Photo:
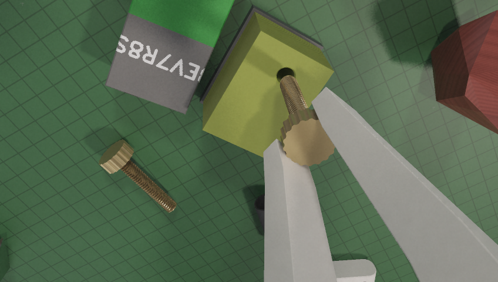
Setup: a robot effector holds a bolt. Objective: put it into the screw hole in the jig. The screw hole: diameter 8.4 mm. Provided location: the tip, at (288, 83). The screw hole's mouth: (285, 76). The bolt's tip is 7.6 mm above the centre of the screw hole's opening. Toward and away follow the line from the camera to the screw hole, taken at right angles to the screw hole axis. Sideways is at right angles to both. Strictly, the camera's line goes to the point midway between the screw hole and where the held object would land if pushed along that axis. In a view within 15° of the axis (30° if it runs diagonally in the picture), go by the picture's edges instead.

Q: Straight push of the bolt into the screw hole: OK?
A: Yes. It's lined up and straight, so push it straight in.
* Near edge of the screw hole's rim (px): (282, 68)
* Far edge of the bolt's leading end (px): (290, 90)
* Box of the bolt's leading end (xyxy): [279, 75, 296, 91]
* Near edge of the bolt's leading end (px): (285, 75)
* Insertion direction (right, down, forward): [-0.07, -0.51, 0.86]
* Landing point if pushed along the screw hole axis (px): (285, 76)
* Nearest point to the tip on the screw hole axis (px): (288, 83)
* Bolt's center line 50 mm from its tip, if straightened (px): (309, 140)
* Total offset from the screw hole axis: 0.0 mm
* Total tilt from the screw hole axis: 0°
